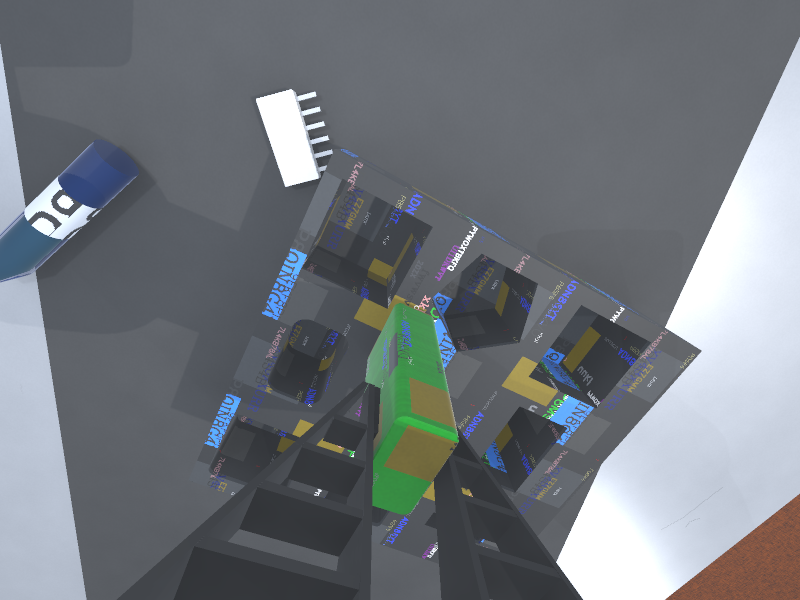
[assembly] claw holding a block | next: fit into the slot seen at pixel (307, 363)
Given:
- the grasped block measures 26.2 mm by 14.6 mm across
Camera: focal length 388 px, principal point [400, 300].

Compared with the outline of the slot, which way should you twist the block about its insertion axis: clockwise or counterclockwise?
Twist it clockwise.
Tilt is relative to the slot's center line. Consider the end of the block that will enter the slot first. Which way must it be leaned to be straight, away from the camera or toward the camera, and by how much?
Away from the camera, 3°
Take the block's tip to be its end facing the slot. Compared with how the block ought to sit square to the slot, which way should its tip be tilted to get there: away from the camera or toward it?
Away from the camera
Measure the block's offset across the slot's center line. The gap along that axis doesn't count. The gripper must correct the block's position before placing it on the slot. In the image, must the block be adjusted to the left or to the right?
To the left
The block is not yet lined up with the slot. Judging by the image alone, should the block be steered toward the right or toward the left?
Toward the left
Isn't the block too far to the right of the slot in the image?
Yes
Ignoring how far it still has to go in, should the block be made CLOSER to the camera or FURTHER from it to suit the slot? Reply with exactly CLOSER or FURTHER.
FURTHER
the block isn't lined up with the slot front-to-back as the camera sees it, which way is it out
forward, toward the camera
